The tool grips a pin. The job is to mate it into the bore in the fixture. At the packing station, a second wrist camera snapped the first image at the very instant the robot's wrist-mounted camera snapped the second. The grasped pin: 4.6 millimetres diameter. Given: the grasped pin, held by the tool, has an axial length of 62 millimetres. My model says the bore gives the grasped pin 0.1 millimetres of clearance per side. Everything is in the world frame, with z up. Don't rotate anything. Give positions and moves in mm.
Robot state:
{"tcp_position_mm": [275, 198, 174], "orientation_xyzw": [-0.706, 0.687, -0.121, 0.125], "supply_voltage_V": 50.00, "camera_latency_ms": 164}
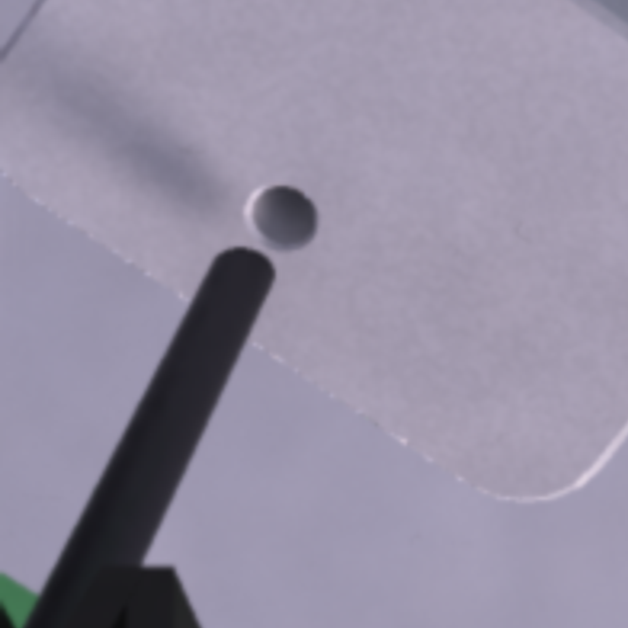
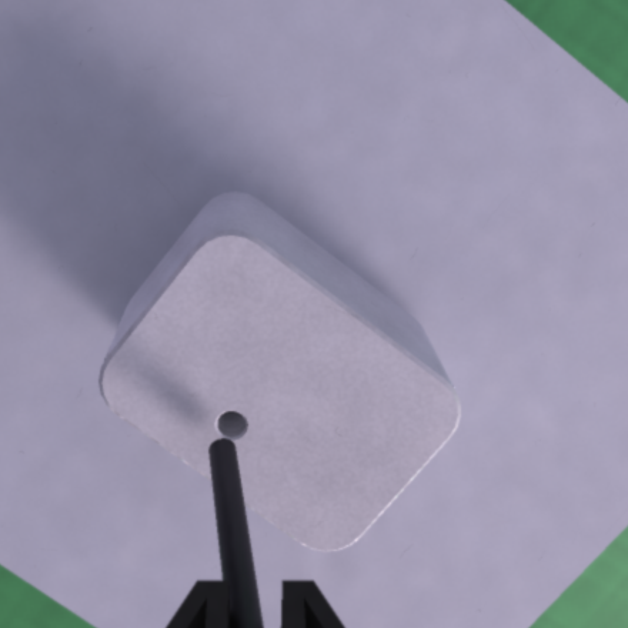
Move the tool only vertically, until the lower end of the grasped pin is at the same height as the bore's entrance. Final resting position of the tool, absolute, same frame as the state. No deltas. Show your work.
Now at [275, 198, 174]
Move by [0, 0, -3]
x: 275 + 0 = 275
y: 198 + 0 = 198
z: 174 - 3 = 171
Final answer: [275, 198, 171]
